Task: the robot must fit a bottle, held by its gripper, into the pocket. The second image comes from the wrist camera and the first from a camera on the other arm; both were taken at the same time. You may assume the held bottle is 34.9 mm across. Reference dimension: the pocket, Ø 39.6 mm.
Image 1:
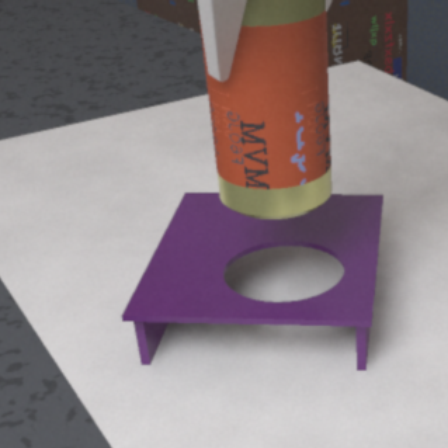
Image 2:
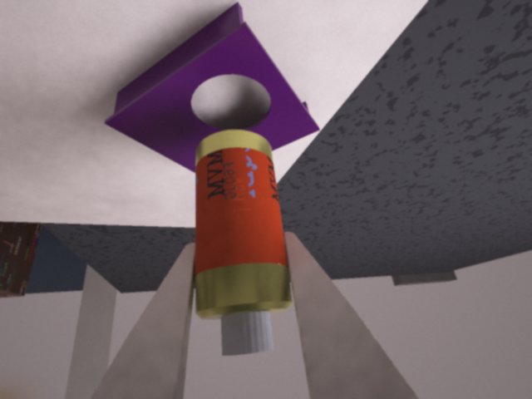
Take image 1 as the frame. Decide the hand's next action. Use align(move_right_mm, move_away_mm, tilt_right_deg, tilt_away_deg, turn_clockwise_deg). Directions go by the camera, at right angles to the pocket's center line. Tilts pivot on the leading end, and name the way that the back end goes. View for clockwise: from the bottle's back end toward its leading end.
align(0.7, -1.3, 0, 0, 0)
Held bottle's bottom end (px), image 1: x=276, y=196
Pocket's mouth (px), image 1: x=283, y=269
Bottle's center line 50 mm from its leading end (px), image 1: x=264, y=33
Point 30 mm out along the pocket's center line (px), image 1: x=278, y=184
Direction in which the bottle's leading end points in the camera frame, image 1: [0.02, 0.83, 0.56]
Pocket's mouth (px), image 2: x=231, y=107
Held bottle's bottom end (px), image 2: x=234, y=151
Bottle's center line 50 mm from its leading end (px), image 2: x=241, y=256
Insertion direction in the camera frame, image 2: [-0.10, -0.90, 0.43]
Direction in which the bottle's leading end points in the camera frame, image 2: [-0.11, -0.90, 0.43]
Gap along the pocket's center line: 25.5 mm
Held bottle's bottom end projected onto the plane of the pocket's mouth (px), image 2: x=231, y=109
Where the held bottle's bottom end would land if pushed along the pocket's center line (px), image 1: x=281, y=267

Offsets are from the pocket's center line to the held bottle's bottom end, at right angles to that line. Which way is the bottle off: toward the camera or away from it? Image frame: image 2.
Away from the camera, 1.4 mm.
